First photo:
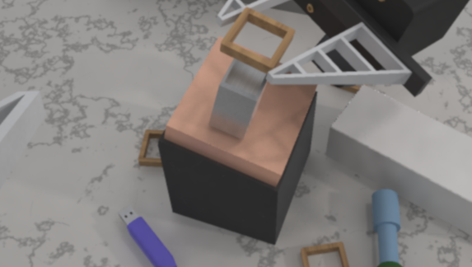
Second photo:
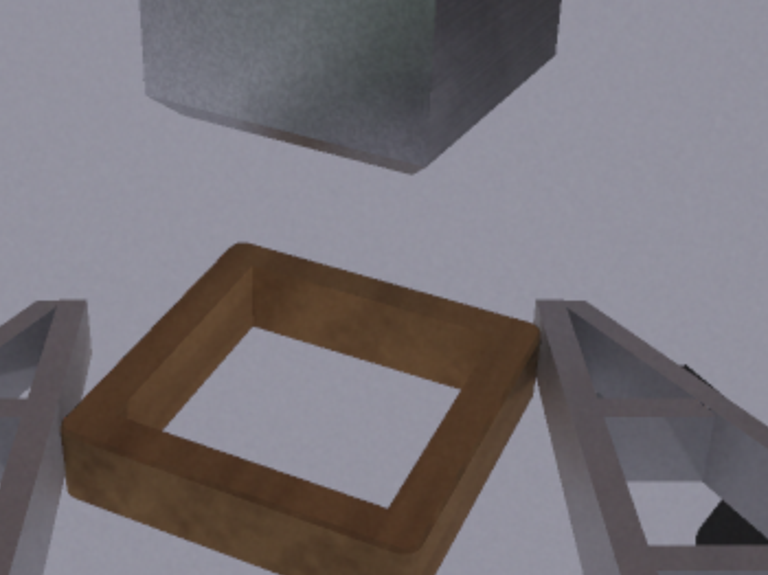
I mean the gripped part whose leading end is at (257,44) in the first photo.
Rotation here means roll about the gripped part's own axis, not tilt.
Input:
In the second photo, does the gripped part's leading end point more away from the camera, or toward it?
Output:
Toward
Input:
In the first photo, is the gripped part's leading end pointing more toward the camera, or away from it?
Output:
Away
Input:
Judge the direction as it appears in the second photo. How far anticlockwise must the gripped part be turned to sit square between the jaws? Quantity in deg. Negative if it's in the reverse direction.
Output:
25.9
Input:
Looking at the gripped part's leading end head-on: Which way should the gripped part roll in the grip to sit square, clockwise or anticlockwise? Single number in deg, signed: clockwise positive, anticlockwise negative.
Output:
-25.9
